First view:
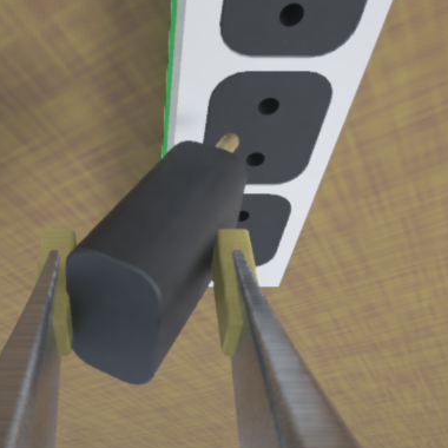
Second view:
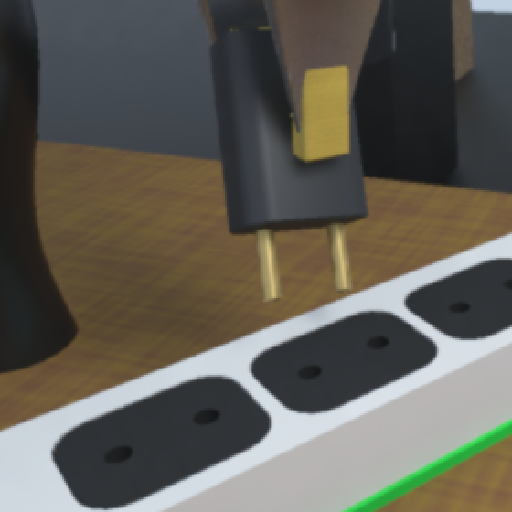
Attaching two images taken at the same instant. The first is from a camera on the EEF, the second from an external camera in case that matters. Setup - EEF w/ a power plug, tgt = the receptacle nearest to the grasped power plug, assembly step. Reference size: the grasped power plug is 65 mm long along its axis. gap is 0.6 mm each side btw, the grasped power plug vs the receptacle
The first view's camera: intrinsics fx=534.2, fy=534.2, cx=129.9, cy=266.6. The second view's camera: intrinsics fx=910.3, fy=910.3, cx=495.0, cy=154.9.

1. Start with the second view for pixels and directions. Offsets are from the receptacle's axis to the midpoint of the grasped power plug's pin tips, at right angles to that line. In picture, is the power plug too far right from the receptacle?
No

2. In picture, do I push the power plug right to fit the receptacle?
Yes

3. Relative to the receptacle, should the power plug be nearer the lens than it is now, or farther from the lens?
Nearer

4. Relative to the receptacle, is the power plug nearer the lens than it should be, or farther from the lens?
Farther

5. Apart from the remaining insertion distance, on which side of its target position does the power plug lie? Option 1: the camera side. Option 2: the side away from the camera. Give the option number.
2

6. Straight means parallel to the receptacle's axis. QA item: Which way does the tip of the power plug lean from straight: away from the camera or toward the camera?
The tip leans 31° toward the camera.

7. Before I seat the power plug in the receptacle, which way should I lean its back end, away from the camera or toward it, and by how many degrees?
Toward the camera, by 31 degrees.
